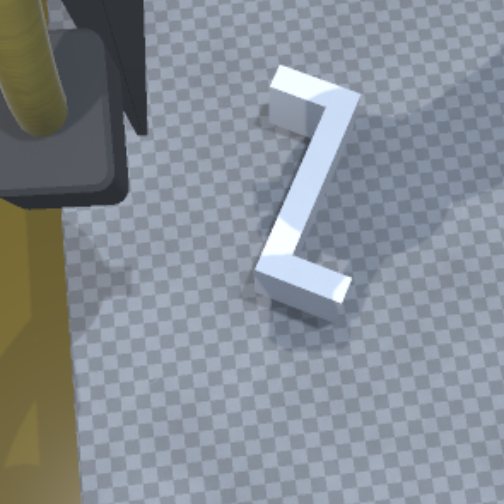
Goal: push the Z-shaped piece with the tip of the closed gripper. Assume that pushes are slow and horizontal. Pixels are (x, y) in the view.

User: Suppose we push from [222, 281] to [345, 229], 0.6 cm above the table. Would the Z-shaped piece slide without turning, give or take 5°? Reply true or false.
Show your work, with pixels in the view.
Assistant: In the view, it goes mostly right.
The center of mass is at [307, 194]. Projected to the push's height, it's at [305, 204].
The push's line passes below the center of mass.
Pushing right, below the center of mass, turns it counterclockwise.
Answer: false
